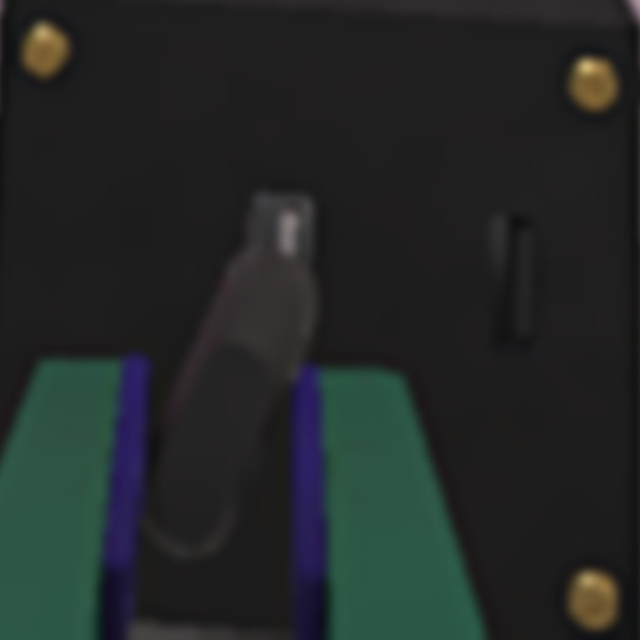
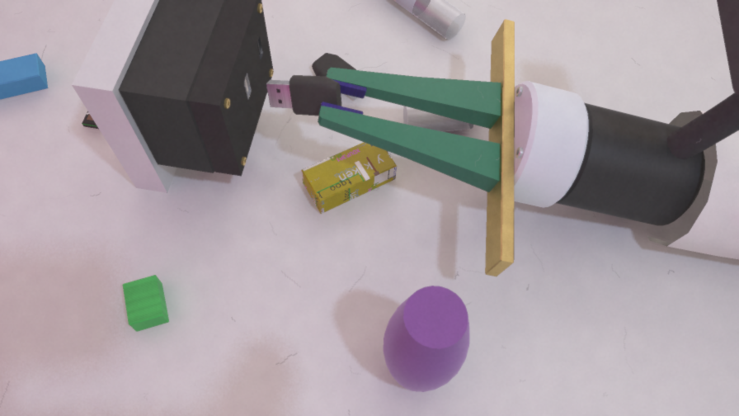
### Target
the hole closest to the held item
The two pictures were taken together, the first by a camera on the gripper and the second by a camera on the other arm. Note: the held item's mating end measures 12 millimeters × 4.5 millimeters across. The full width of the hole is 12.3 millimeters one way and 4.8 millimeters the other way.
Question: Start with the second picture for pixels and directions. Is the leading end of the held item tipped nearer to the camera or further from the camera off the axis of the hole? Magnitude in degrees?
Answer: Further, 11°

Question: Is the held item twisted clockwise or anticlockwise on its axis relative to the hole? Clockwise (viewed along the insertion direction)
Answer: Clockwise

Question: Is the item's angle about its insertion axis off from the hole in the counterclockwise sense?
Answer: No.

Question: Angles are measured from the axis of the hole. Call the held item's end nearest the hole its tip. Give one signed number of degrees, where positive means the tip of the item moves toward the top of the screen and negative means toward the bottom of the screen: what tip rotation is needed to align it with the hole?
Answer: 5

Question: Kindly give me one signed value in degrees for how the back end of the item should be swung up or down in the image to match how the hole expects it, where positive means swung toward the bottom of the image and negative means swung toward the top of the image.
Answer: +5°

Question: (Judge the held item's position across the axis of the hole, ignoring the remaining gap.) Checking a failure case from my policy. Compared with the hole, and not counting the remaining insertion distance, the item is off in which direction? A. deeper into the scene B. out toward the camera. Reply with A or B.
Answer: B

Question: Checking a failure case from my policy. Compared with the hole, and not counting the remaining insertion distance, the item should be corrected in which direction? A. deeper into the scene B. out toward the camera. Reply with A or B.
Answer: A

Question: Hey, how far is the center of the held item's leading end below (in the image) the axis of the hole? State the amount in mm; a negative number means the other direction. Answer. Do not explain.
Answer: 1.7

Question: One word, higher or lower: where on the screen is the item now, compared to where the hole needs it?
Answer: lower

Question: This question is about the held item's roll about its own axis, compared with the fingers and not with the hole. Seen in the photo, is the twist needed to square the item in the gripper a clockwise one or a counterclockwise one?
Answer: It's a counterclockwise twist.
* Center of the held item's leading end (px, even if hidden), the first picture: (253, 325)
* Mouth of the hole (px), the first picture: (279, 269)
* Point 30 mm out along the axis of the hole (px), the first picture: (266, 442)
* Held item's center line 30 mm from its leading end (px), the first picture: (216, 426)
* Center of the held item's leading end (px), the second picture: (269, 93)
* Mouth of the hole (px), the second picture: (247, 86)
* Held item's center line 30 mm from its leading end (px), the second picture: (330, 97)
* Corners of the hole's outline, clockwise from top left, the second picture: (246, 73), (250, 90), (248, 98), (244, 81)
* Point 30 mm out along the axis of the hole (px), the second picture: (310, 95)
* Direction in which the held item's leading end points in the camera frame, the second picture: [-0.96, -0.10, 0.26]
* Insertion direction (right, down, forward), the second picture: [-0.99, -0.16, 0.05]
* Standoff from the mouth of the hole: 11.1 mm
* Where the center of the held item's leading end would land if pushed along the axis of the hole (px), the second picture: (246, 90)
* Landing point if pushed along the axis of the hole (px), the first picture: (258, 268)

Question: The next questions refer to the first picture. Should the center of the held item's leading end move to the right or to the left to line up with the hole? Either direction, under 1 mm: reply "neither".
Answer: Right
